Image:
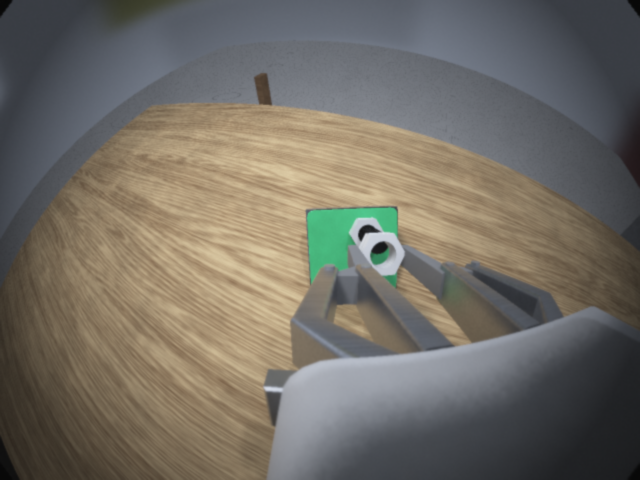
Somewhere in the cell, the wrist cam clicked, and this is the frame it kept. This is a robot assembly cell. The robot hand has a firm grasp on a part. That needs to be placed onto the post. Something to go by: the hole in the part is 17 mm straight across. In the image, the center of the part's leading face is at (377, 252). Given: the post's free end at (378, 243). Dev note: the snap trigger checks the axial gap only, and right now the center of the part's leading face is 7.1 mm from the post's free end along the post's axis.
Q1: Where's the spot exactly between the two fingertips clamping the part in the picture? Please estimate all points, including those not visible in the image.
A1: (378, 254)
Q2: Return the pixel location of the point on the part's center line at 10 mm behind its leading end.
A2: (381, 254)
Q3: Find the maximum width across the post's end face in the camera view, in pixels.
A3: 21
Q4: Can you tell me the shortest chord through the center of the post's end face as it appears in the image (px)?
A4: 20
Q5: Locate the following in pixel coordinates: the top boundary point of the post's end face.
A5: (379, 233)
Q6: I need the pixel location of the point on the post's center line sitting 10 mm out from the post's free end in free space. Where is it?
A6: (382, 246)
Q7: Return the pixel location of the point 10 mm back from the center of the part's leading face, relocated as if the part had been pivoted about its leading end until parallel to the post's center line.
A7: (380, 255)
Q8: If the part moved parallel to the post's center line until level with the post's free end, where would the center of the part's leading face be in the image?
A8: (374, 249)
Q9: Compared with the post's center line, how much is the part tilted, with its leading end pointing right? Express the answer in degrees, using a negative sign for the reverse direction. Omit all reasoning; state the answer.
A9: -3
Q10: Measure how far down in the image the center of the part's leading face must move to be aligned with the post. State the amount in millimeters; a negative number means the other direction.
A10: -4
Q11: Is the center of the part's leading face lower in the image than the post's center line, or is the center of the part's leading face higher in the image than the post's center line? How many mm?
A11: 4 mm lower
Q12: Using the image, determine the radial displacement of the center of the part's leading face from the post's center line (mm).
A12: 5
